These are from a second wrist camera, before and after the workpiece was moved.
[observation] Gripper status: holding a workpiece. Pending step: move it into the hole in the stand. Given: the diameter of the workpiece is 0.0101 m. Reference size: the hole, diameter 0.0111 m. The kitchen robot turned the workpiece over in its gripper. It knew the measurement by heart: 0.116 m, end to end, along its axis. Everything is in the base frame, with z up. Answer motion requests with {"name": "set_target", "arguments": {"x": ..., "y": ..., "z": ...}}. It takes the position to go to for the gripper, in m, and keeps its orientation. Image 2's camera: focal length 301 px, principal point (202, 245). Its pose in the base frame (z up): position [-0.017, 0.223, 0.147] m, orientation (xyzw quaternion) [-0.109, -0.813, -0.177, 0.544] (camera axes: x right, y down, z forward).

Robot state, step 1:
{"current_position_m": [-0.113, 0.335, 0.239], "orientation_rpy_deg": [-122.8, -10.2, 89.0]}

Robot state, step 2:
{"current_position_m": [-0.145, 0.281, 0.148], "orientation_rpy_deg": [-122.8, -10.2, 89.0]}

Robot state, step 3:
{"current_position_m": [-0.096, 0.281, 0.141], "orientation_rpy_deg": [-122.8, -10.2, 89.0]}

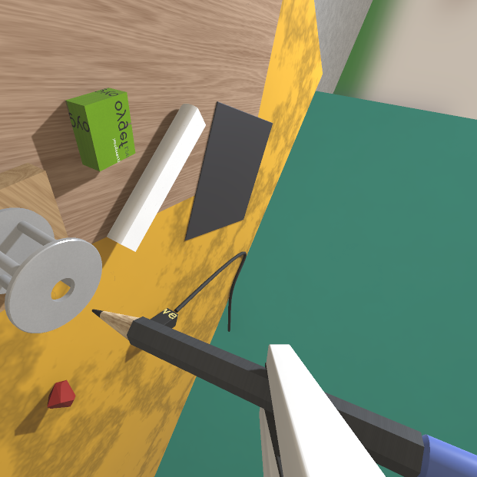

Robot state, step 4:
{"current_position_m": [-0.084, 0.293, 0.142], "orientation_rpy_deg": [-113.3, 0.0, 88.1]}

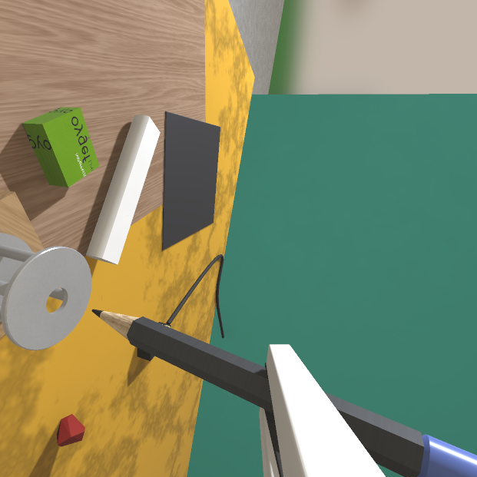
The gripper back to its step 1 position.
{"name": "set_target", "arguments": {"x": -0.113, "y": 0.335, "z": 0.239}}

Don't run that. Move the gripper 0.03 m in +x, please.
{"name": "set_target", "arguments": {"x": -0.054, "y": 0.293, "z": 0.142}}
